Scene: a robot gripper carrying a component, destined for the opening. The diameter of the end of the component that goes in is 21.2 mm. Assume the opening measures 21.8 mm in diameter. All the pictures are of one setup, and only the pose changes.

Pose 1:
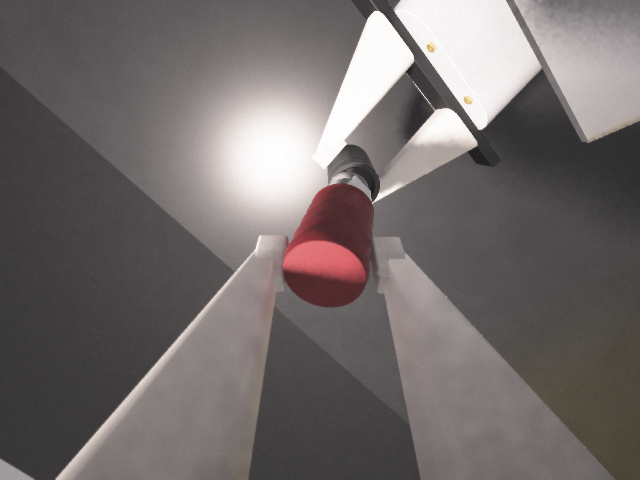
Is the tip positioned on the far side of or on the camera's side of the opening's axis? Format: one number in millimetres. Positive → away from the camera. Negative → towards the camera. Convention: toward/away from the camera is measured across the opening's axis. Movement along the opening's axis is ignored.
-3.4
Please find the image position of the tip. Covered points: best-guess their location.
(347, 191)
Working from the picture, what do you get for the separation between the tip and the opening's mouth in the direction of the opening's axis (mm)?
10.5 mm

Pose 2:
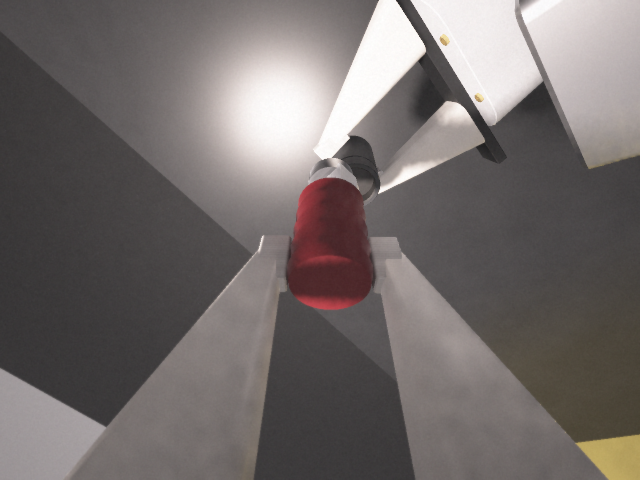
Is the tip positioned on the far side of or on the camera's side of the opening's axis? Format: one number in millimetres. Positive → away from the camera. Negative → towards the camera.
-12.4
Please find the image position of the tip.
(331, 177)
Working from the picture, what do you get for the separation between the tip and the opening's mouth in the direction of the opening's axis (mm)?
10.2 mm

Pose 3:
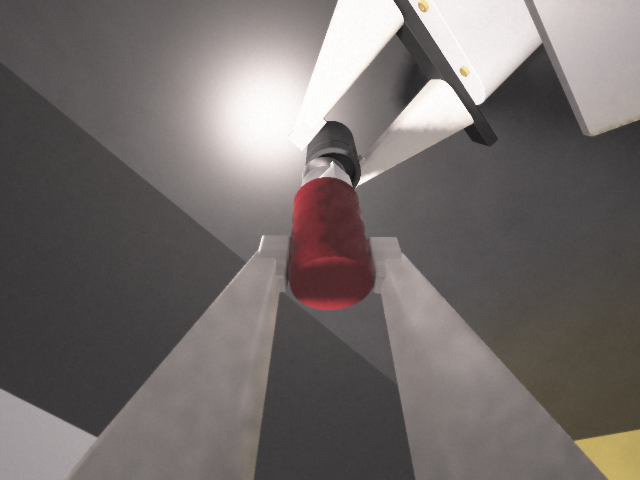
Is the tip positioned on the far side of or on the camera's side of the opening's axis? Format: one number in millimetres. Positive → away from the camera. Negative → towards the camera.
-0.4
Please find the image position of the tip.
(324, 176)
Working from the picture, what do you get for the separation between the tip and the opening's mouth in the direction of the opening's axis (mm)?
1.7 mm
